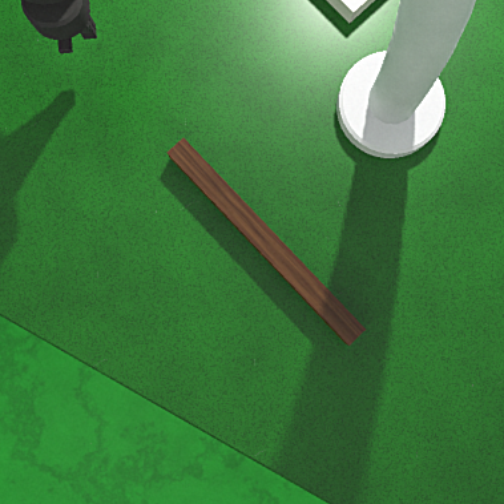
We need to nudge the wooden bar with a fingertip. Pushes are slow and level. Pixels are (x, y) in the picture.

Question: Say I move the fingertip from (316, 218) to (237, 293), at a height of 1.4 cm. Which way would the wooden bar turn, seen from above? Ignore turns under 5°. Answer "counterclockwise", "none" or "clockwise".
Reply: clockwise
